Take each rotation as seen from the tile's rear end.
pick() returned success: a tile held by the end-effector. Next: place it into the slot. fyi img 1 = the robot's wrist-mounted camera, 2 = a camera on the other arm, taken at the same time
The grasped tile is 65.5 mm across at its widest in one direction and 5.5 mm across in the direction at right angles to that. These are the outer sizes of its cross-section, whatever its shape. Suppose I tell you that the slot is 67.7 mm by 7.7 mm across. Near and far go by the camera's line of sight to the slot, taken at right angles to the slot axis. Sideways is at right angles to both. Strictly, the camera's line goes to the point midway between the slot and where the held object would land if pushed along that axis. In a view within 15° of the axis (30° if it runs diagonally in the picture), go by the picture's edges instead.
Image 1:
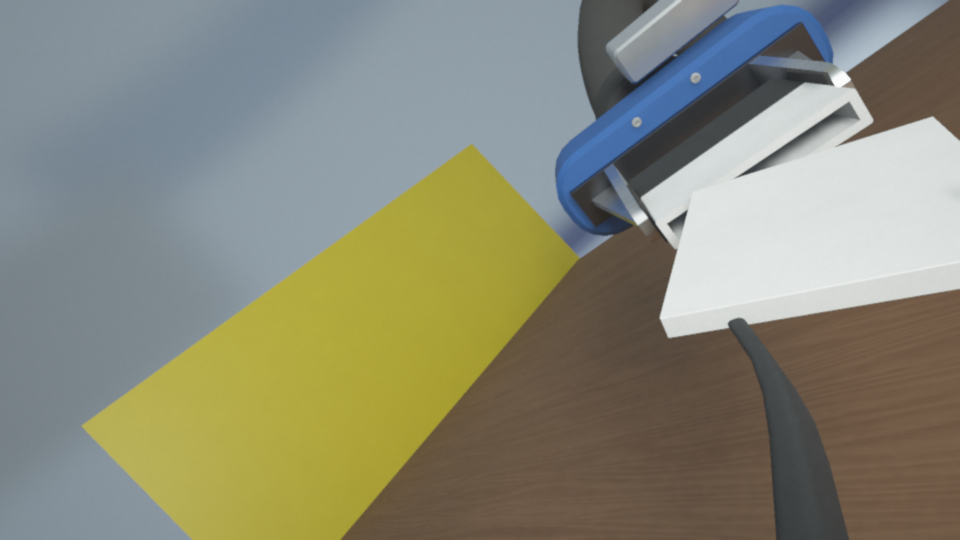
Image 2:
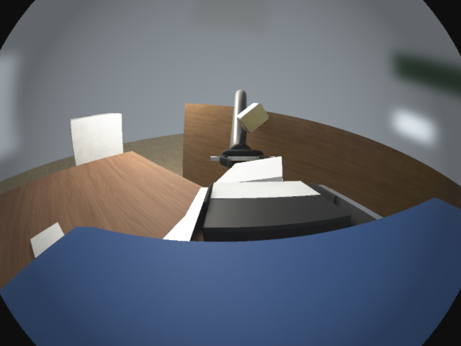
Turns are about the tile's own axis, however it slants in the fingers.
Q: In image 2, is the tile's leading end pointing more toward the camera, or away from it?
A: Toward
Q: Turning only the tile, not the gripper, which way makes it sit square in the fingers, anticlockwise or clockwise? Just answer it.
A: Anticlockwise
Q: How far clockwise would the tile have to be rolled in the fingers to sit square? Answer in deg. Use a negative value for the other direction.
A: -14
